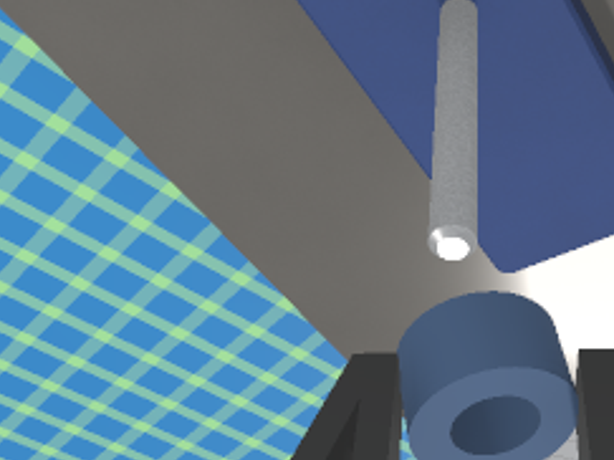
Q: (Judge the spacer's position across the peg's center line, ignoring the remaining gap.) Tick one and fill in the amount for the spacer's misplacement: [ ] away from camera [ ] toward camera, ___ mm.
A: Toward camera, 15 mm

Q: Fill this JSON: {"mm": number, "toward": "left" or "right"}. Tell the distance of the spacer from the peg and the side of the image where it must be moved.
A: {"mm": 3, "toward": "left"}

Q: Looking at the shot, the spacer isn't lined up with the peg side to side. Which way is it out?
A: Right

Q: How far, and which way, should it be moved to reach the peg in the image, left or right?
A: 3 mm left

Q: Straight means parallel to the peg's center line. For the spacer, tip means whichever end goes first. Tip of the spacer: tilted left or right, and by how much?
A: Left by 10.0°
